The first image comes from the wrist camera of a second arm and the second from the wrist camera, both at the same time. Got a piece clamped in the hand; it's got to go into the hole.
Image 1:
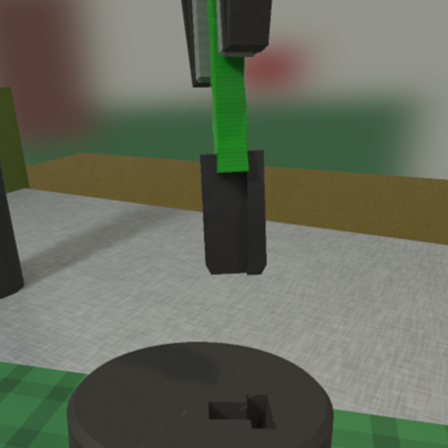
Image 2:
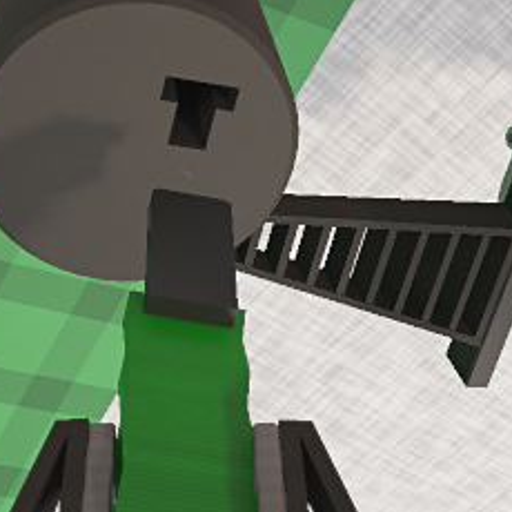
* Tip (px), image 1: (234, 271)
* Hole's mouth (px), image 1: (239, 410)
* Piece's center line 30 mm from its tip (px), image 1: (226, 83)
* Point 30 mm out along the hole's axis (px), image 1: (244, 238)
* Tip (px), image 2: (183, 219)
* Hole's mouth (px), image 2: (194, 115)
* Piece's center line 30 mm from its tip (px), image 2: (183, 421)
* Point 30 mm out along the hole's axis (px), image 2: (218, 246)
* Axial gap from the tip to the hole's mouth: 23.8 mm
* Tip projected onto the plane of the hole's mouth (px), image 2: (170, 119)
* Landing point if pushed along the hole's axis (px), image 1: (231, 400)
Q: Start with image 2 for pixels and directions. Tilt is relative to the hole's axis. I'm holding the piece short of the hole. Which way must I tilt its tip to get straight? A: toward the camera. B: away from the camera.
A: B
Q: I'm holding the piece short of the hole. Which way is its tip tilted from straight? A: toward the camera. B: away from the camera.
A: A
